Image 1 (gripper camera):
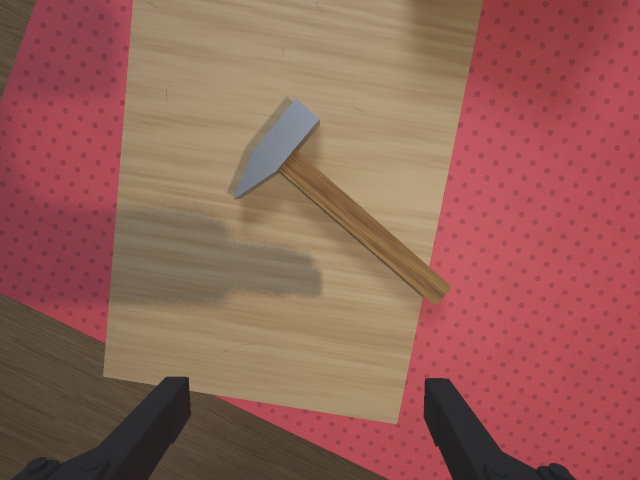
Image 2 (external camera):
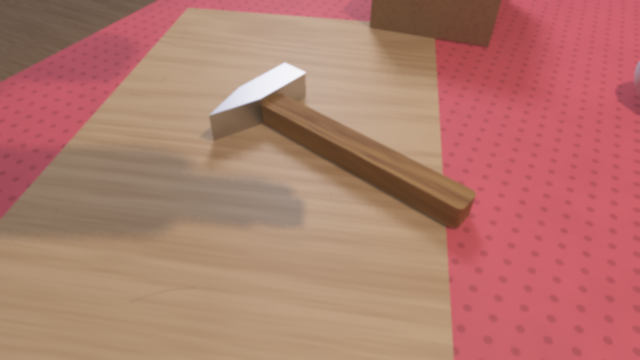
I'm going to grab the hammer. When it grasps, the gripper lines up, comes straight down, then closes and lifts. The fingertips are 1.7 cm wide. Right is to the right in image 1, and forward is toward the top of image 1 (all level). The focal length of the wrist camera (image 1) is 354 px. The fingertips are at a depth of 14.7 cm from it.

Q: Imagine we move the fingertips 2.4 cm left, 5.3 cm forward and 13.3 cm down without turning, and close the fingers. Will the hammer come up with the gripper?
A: No

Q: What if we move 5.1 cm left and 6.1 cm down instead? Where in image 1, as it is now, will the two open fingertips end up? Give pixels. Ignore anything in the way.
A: (145, 336) and (308, 336)

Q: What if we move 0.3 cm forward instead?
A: (189, 390) and (424, 391)

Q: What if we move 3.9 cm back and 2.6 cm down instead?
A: (213, 438) and (407, 440)

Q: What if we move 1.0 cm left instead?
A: (165, 395) and (399, 397)

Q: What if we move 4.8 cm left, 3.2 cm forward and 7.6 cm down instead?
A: (159, 277) and (315, 276)

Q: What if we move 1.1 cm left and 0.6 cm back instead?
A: (165, 409) and (397, 411)

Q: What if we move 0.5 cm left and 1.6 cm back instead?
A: (180, 430) and (411, 432)
